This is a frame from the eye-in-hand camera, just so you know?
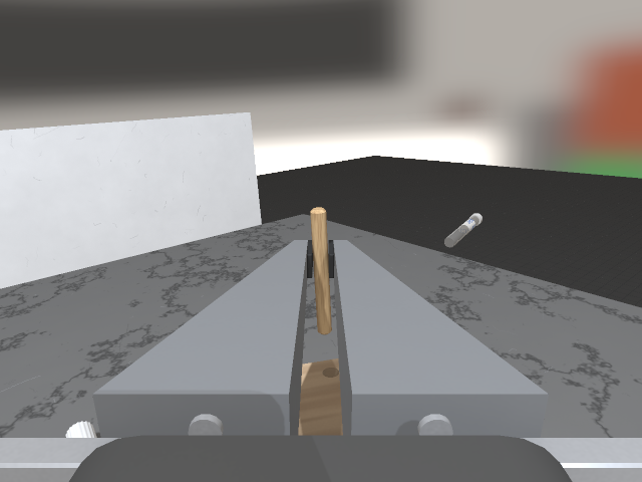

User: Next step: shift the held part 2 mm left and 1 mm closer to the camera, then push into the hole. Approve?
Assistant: Not yet. That move goes the wrong way. Swing the held part's top 3° farther from the camera, pivoting on its leading end. Move the held part 2 mm right and 1 mm closer to the camera. Then guide it straight in.
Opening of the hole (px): (330, 372)
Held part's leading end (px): (324, 332)
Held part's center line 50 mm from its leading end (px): (318, 218)
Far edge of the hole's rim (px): (330, 367)
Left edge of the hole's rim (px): (322, 372)
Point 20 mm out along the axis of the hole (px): (328, 331)
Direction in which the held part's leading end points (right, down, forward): [0.05, 0.94, 0.35]
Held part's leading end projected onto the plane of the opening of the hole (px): (327, 370)
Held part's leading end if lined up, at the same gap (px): (328, 333)
